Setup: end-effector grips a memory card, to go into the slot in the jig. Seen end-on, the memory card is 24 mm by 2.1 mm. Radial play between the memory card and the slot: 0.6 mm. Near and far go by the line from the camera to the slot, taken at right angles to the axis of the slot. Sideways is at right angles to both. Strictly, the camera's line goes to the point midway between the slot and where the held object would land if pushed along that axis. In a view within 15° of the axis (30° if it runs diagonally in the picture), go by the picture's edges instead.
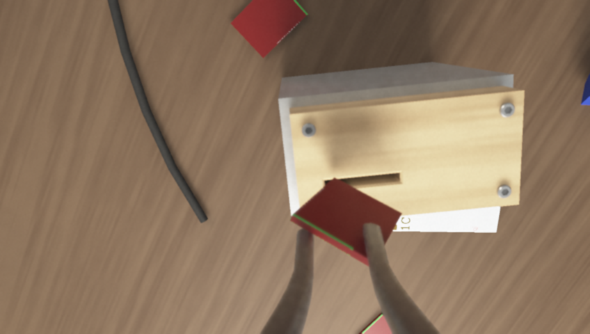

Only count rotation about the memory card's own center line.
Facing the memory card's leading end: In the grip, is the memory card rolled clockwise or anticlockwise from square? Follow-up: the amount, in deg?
anticlockwise, 27 deg
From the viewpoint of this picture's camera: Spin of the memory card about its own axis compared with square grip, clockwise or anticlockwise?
clockwise
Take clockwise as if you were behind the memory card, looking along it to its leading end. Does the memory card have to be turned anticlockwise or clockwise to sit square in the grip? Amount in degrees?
anticlockwise, 27 deg
